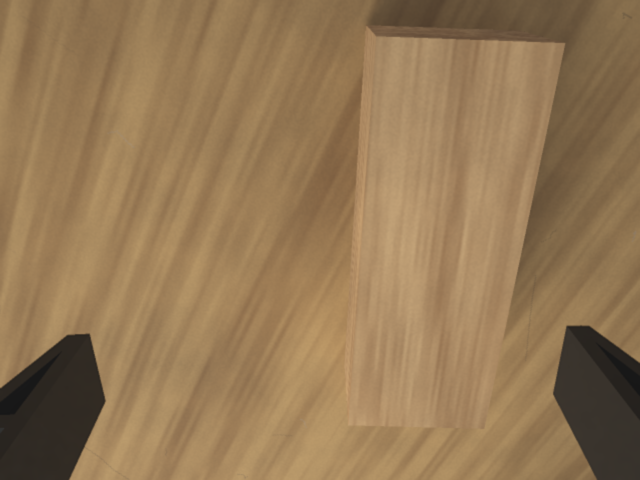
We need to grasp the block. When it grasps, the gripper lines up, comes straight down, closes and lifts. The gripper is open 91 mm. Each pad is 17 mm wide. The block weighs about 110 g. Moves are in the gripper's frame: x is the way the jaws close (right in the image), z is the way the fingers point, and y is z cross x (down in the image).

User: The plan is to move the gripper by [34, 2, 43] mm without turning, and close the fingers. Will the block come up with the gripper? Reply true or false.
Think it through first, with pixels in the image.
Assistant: Open fingertips: [284, 270] and [625, 264]
Their height above the table: 41 mm
Way in: clear.
Between the pads: nothing. They close 8 mm short of it.
Answer: false

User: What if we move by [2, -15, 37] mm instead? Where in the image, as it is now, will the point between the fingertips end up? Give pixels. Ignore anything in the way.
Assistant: [333, 220]
